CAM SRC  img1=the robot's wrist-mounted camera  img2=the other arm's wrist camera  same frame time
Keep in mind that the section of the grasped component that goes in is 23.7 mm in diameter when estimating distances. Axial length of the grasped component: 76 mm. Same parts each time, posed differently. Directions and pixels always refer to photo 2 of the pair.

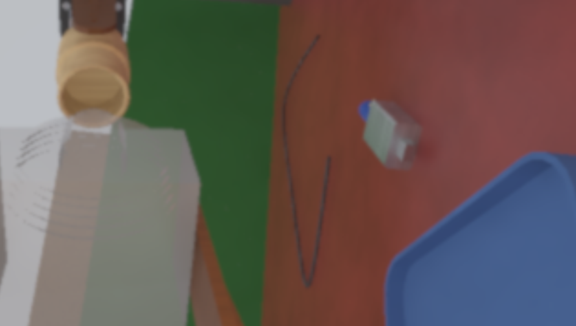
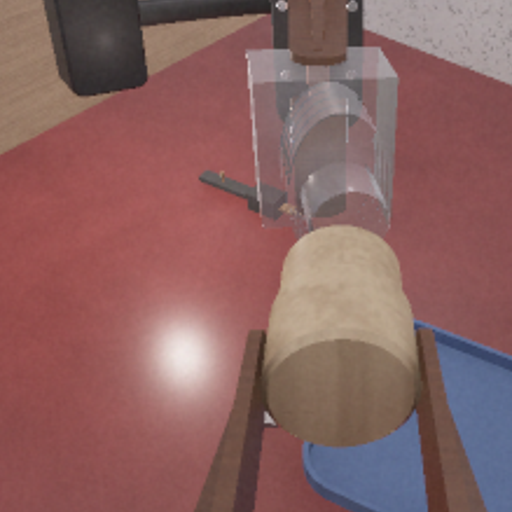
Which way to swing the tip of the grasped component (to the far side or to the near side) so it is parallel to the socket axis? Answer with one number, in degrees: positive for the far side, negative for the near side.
-2.0
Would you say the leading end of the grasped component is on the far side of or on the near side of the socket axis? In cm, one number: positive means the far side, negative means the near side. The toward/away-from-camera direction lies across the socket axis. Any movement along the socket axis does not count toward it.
0.0
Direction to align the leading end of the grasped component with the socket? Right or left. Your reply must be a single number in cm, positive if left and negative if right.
0.2
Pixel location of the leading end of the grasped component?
[350, 226]
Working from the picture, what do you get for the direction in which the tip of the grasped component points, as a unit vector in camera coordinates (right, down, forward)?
[0.21, 0.57, -0.79]

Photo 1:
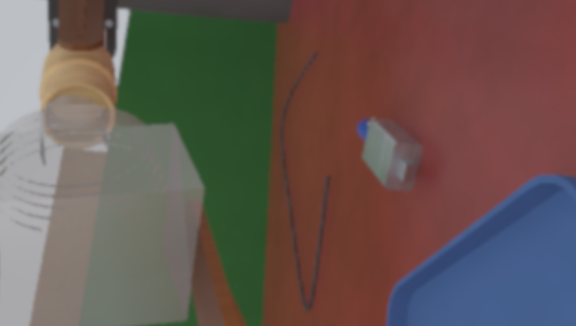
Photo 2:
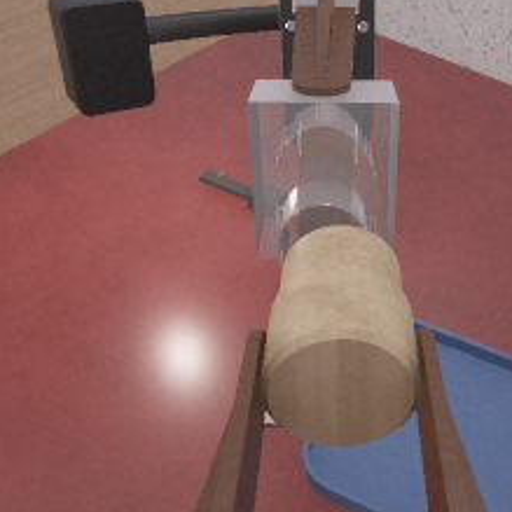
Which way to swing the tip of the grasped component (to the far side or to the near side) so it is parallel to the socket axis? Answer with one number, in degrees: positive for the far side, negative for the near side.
5.9
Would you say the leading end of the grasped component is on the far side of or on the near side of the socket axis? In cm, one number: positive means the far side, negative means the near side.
-0.2
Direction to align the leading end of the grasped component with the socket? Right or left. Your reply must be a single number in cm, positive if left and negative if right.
-0.5
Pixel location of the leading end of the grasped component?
[324, 244]
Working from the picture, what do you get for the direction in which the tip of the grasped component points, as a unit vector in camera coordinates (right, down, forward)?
[0.07, 0.46, -0.88]
